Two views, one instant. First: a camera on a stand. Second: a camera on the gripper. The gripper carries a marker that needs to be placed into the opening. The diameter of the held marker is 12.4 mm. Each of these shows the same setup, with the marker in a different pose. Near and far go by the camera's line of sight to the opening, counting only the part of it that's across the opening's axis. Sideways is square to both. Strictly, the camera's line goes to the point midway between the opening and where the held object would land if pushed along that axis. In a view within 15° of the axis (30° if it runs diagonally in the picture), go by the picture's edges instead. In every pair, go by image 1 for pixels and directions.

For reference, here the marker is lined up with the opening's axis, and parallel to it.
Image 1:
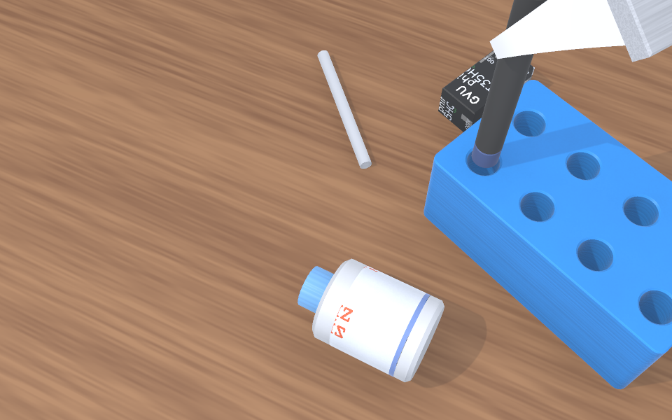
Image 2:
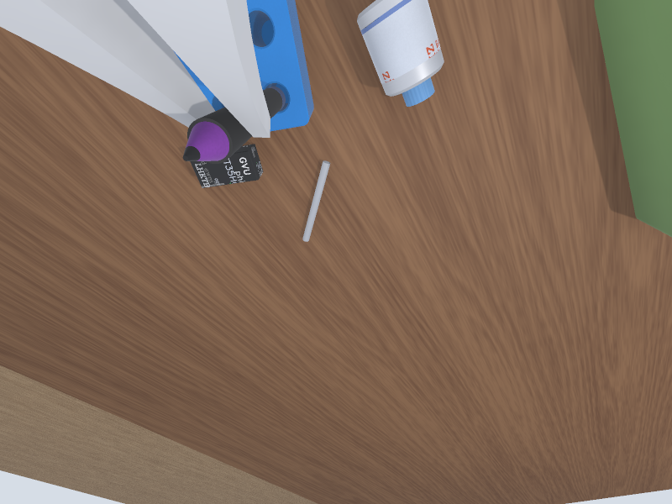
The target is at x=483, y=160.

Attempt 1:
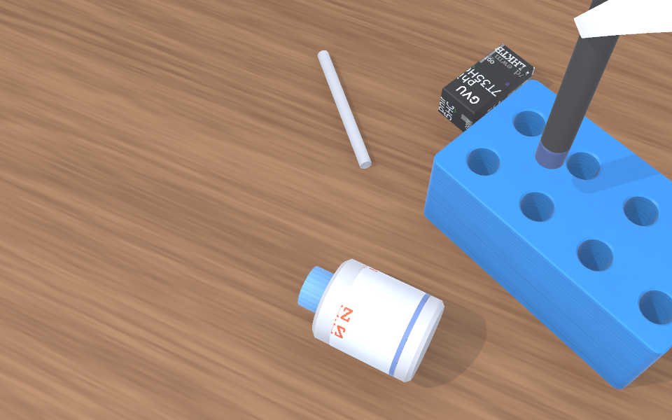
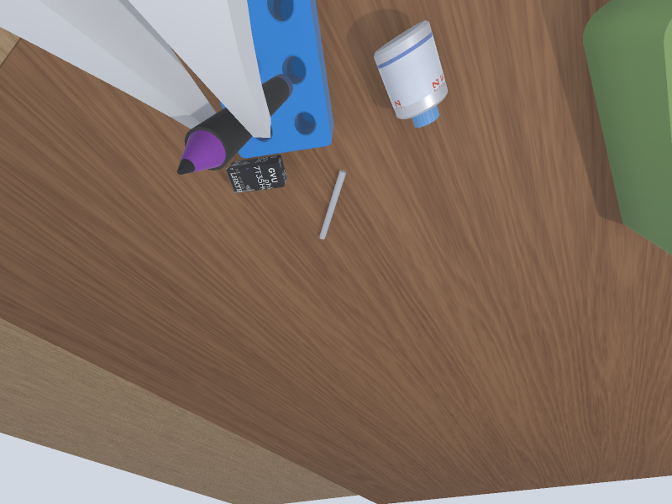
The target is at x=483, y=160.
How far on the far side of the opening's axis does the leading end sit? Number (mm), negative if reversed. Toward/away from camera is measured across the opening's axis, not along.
-8.4
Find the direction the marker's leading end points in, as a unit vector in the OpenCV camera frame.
[0.00, 0.54, 0.84]
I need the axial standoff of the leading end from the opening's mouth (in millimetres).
28.7 mm

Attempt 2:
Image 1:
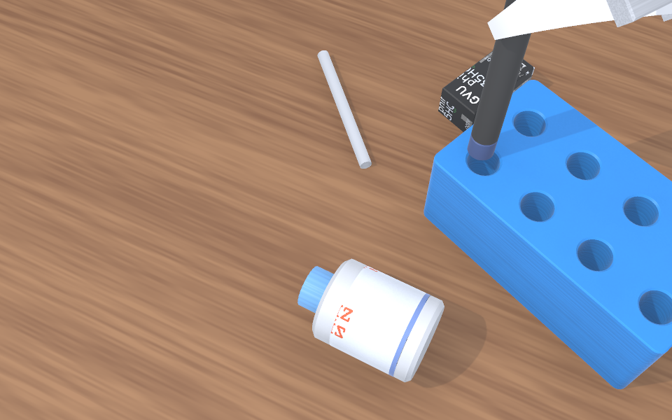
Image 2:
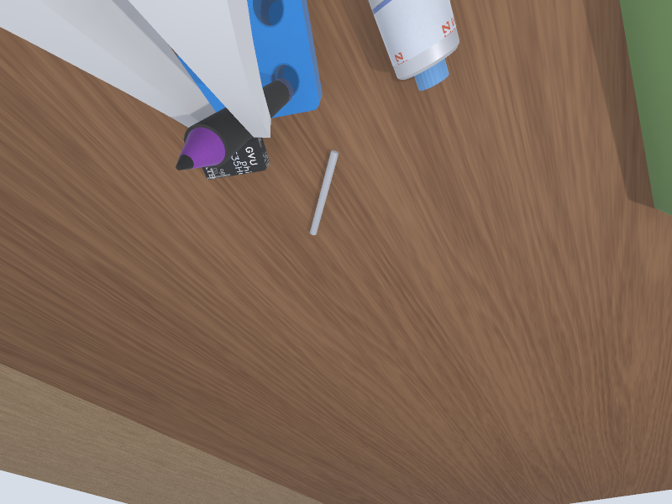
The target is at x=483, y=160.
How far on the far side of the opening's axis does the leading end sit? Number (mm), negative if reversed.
+4.2
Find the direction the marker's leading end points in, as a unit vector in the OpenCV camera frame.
[-0.02, 0.56, 0.83]
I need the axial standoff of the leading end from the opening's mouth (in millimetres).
0.6 mm

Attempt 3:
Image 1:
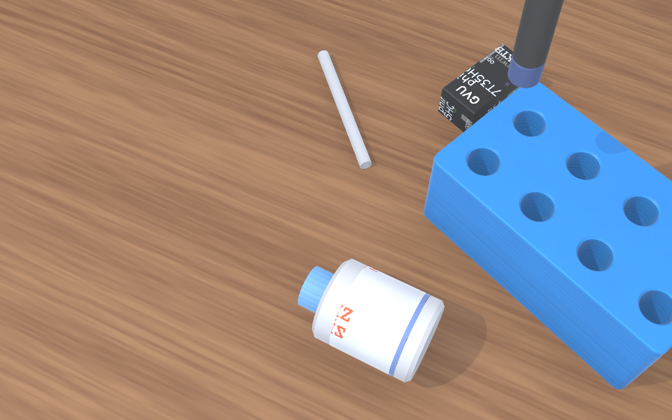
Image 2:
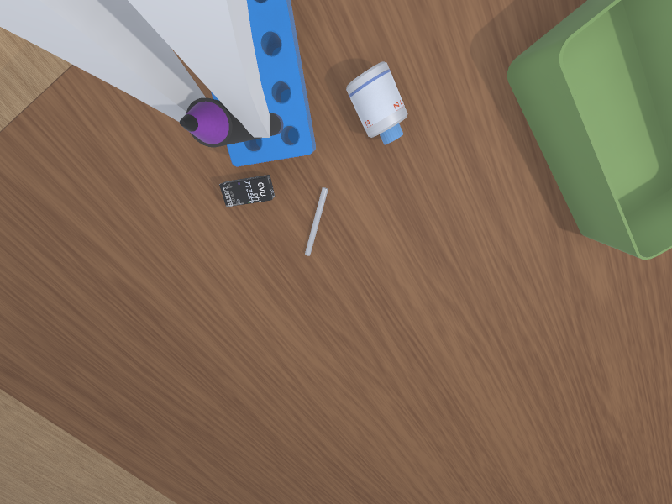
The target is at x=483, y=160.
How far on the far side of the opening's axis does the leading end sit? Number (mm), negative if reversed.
-3.9
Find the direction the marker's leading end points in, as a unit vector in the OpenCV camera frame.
[0.04, 0.51, 0.86]
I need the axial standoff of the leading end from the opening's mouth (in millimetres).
66.2 mm

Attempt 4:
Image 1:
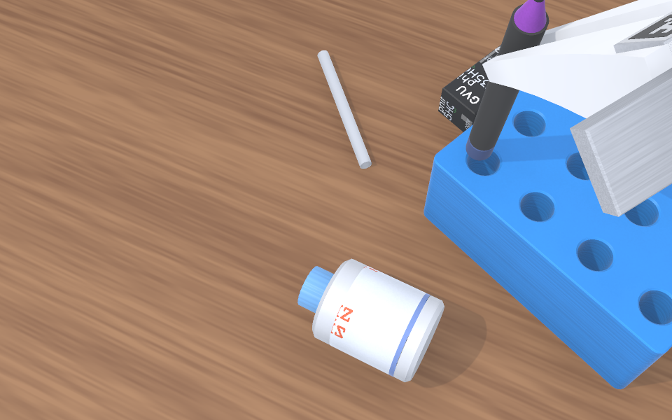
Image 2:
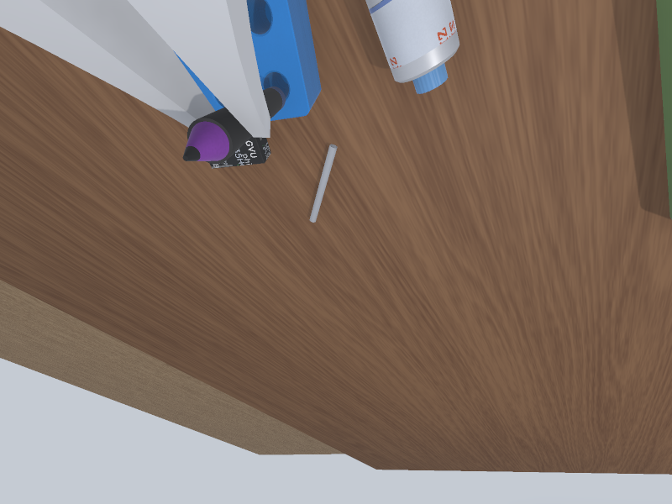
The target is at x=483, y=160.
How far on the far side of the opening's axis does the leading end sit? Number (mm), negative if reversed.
+3.3
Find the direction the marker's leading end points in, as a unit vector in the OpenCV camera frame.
[0.02, 0.34, 0.94]
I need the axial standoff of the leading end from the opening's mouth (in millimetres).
3.2 mm
